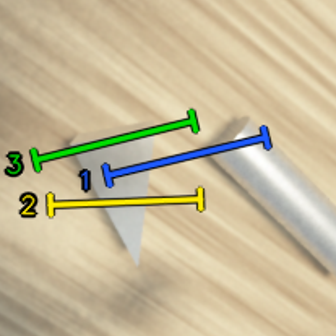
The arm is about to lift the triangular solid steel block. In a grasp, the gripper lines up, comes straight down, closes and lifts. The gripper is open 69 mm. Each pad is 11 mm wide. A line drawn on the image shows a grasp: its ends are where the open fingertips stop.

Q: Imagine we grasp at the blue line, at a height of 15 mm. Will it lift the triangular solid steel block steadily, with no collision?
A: No.
